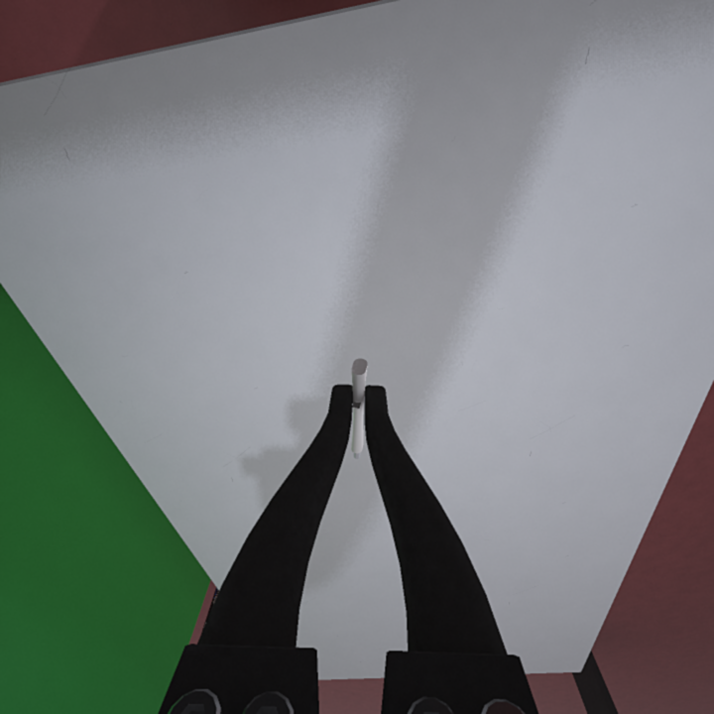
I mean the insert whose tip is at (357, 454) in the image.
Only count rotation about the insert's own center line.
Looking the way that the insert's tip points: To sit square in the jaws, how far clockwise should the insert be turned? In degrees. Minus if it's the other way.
-10

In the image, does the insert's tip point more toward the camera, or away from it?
Away
